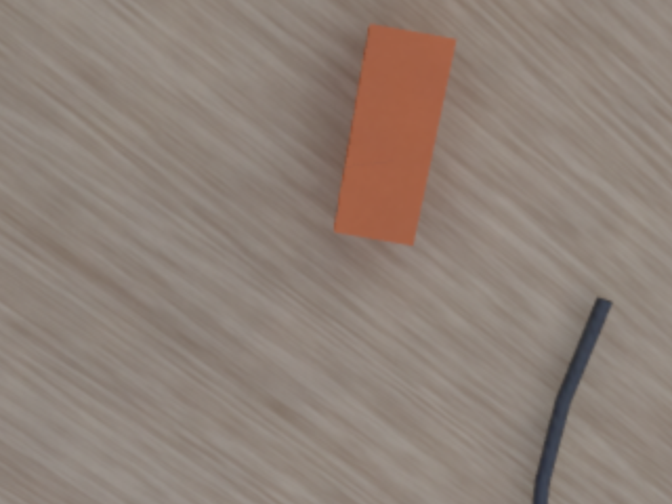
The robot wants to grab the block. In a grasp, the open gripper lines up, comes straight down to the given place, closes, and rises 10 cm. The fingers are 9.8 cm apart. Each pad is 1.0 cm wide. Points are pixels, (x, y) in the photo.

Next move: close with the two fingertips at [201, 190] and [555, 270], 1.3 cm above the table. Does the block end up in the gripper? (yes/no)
yes
